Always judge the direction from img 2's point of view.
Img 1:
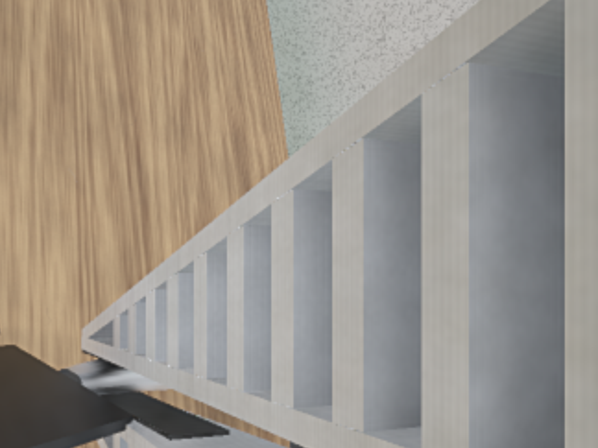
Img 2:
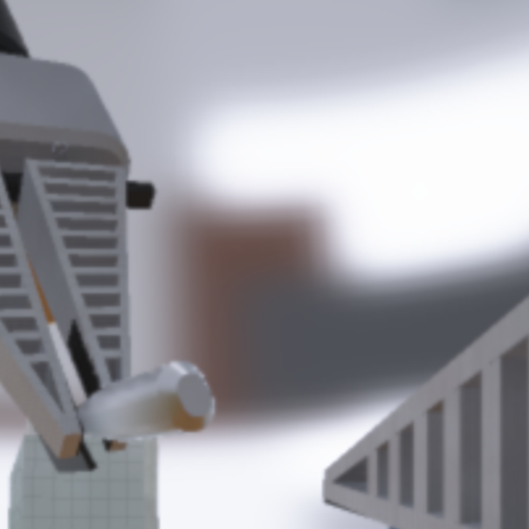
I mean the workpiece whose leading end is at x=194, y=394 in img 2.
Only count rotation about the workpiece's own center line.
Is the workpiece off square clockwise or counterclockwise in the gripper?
counterclockwise

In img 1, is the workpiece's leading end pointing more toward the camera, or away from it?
away
